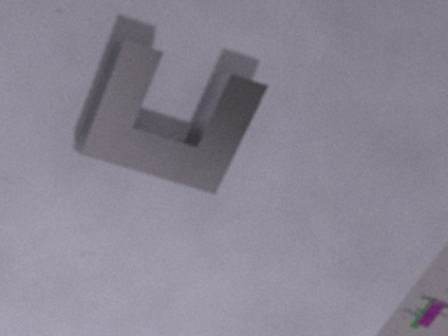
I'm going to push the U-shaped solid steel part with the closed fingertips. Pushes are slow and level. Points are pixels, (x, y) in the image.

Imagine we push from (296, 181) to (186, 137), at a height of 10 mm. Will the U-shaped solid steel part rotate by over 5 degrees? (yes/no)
no

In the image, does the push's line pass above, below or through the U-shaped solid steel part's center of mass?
Through it

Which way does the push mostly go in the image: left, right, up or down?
left
